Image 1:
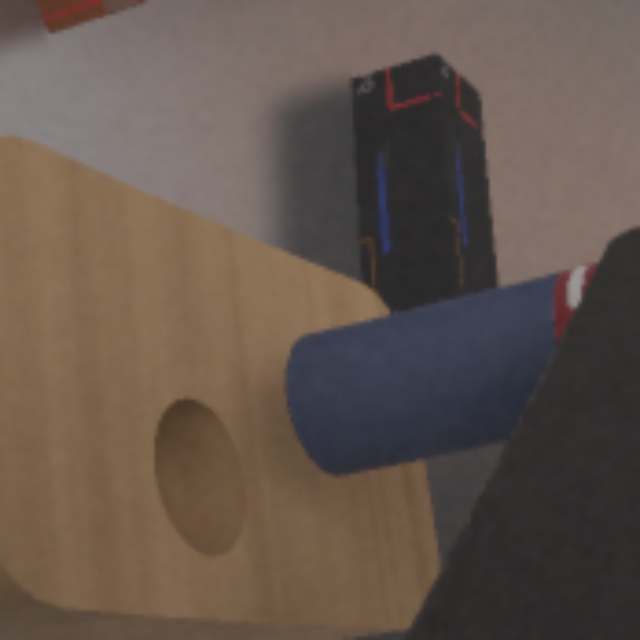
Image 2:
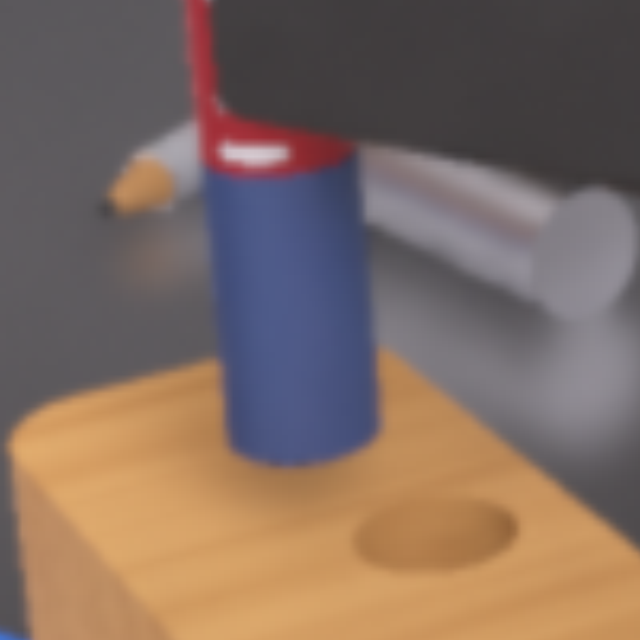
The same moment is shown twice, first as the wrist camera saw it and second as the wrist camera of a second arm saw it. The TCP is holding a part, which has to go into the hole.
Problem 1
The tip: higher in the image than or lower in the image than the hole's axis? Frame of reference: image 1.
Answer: higher

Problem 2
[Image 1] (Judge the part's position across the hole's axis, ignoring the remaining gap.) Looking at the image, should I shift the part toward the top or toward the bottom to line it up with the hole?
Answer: Shift it toward the bottom of the image.

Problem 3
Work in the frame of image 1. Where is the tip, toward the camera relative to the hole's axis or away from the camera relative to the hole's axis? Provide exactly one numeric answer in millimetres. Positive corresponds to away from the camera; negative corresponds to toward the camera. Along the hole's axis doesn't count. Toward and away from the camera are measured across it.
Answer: 13

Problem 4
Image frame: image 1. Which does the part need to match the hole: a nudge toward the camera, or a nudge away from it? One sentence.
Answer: It needs a nudge toward the camera.
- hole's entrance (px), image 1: [201, 477]
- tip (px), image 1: [321, 405]
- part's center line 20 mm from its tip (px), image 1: [508, 363]
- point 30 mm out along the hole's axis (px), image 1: [496, 418]
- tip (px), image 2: [305, 434]
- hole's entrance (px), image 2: [435, 534]
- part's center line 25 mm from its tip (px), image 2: [281, 177]
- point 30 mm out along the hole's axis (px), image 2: [410, 220]
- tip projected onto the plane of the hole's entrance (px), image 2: [311, 507]
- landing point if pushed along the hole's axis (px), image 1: [258, 418]

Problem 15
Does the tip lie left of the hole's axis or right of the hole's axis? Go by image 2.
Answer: left

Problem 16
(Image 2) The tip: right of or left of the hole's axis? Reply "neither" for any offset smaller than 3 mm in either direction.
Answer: left
